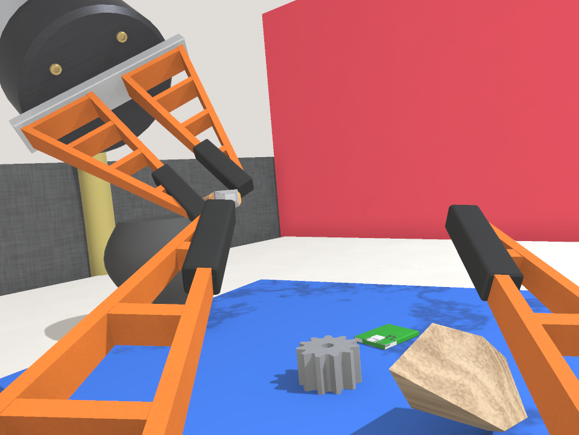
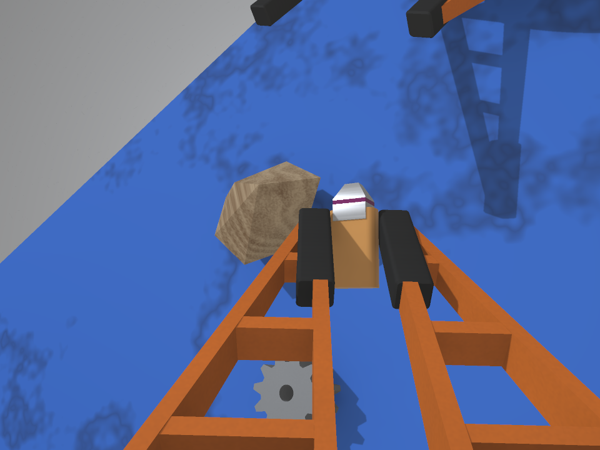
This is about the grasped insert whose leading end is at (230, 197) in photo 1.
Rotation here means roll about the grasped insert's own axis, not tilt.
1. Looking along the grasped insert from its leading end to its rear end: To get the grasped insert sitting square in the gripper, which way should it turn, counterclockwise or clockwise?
counterclockwise
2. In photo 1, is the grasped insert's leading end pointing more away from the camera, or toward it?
toward
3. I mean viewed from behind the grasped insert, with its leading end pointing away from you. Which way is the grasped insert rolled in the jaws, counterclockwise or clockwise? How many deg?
counterclockwise, 28°
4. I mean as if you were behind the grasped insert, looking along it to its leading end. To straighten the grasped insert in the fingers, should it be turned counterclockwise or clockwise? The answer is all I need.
clockwise
